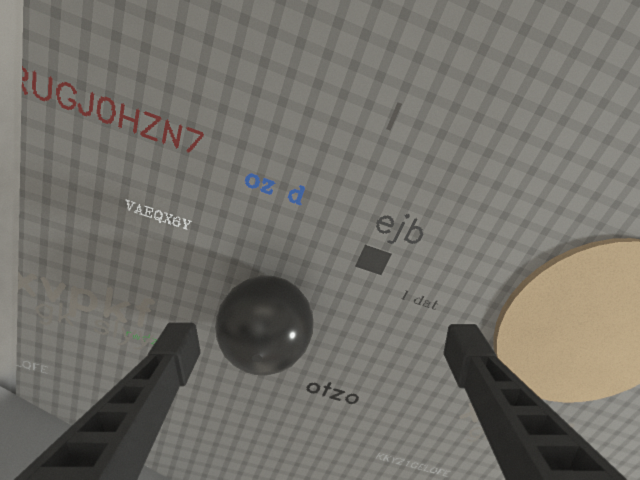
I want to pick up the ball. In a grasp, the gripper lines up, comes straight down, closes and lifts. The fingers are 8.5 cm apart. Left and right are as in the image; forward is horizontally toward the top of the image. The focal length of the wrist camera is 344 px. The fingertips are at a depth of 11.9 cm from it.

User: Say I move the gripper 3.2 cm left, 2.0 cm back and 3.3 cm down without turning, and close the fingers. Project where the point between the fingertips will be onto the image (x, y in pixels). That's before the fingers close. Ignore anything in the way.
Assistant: (251, 327)

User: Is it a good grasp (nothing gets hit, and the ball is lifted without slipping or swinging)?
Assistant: Yes

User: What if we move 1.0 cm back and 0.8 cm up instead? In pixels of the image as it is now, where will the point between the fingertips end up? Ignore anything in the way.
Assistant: (321, 378)
